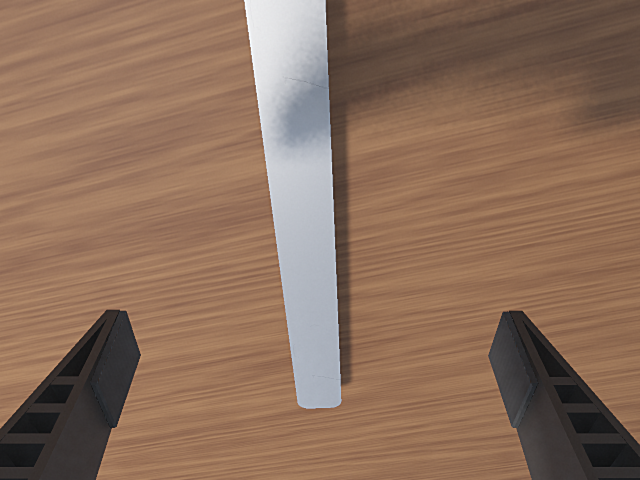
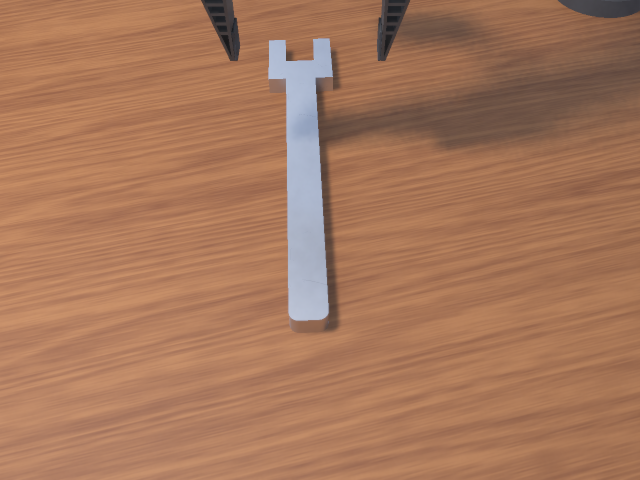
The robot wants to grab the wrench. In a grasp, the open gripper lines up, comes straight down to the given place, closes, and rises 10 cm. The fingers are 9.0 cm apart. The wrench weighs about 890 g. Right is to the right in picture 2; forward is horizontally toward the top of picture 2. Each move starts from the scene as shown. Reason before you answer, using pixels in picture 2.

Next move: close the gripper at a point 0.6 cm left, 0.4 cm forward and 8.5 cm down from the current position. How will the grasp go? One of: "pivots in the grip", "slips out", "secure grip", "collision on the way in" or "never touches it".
Open fingertips: (243, 146) and (362, 146)
Their height above the table: 0.9 cm
Way in: clear.
The fingers overlap it by 0.6 cm from their tips.
Width at the pads: 2.4 cm
Once gripped, the pads press on it head-on.
Weight: about 890 g
Center of mass: (303, 147), 0.1 cm horizontally from the middle of where it's gripped
The pads can hold that.
Answer: secure grip

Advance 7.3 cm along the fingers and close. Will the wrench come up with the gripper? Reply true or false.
Open fingertips: (250, 137) and (371, 138)
Their height above the table: 2.1 cm
Way in: clear.
Between the pads: nothing. They close 0.6 cm short of it.
Answer: false

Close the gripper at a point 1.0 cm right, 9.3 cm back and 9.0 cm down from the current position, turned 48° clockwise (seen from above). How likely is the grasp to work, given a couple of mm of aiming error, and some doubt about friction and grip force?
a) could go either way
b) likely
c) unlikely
Open fingertips: (282, 213) and (372, 292)
Their height above the table: 0.4 cm
Way in: a finger hits the wrench at (289, 196).
Answer: c
